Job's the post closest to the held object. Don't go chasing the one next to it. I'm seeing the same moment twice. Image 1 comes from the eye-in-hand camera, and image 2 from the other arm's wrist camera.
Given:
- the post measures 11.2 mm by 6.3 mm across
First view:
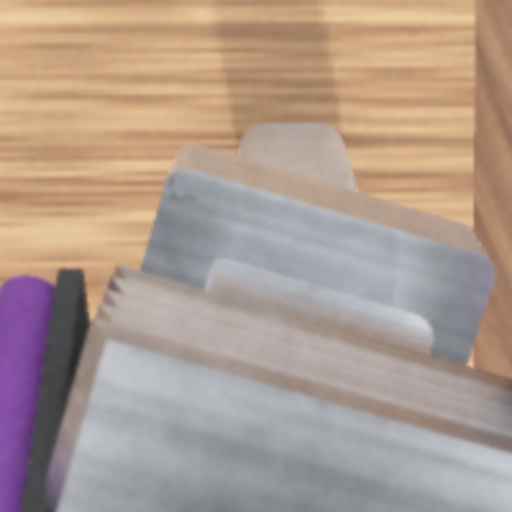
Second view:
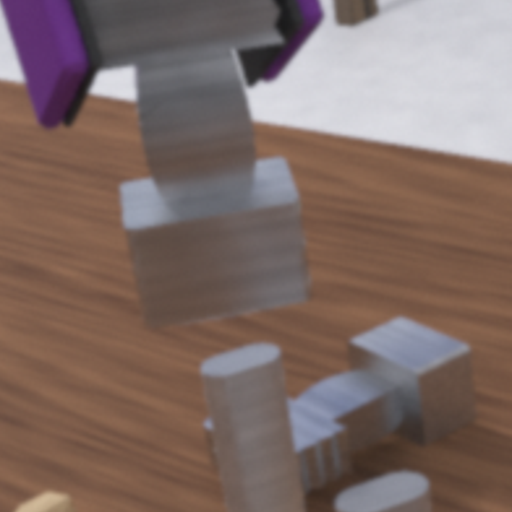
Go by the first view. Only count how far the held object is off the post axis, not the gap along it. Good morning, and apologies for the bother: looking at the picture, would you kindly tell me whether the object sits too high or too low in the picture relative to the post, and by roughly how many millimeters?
Too low, by 2.3 mm

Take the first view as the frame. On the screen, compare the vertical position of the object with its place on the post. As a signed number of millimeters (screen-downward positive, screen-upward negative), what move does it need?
-2.3 mm

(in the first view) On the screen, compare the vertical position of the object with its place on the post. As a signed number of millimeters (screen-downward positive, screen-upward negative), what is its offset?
+2.3 mm

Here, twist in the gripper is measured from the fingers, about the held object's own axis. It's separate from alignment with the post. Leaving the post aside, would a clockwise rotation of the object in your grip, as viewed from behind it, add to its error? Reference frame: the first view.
Yes

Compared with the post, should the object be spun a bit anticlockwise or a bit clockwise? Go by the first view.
anticlockwise
